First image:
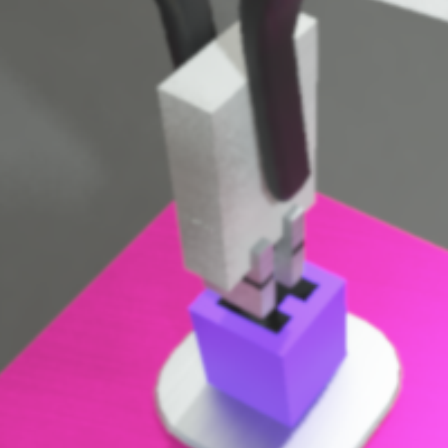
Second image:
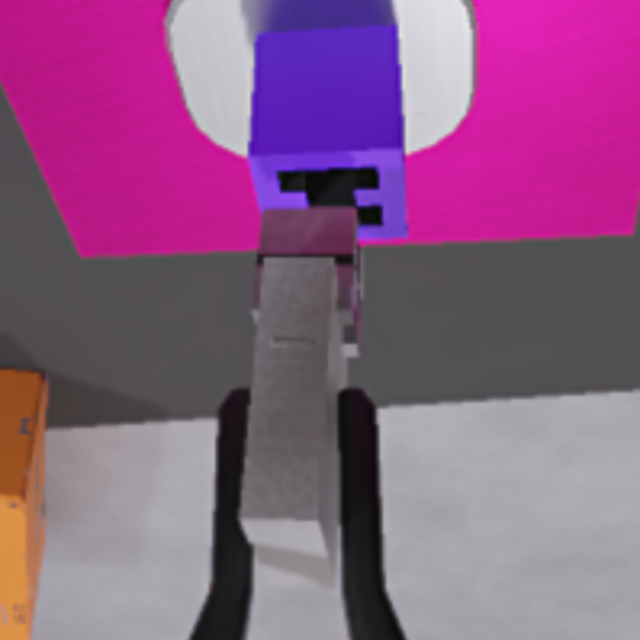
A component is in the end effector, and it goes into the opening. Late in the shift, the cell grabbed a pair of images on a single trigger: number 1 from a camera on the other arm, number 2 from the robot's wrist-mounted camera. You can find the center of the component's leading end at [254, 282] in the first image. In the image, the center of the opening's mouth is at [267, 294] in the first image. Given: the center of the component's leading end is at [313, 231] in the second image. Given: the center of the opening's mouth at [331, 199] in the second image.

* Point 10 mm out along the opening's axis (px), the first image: [260, 240]
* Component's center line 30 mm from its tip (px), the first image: [241, 68]
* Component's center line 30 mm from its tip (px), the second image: [292, 535]
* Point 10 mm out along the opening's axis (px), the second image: [329, 281]
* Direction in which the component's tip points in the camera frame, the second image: [0.07, -0.85, 0.52]
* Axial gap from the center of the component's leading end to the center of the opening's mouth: 6.6 mm
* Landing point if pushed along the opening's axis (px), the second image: [315, 177]
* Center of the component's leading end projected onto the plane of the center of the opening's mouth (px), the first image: [259, 316]
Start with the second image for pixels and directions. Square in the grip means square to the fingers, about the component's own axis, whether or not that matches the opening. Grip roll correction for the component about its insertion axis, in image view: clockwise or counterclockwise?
clockwise
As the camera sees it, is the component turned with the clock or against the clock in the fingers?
against
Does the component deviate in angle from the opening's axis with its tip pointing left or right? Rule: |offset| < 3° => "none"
none
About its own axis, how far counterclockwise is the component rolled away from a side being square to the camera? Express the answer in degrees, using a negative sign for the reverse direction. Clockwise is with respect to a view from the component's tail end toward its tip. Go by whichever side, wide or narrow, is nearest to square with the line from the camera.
8
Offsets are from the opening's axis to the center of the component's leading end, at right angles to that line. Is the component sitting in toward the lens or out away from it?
in
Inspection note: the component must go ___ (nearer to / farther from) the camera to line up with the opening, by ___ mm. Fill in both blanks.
Farther from, 3.5 mm
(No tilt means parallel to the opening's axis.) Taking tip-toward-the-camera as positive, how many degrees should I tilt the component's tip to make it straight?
-3 degrees
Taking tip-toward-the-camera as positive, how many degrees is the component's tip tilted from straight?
3 degrees
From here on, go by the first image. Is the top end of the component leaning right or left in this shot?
Right.
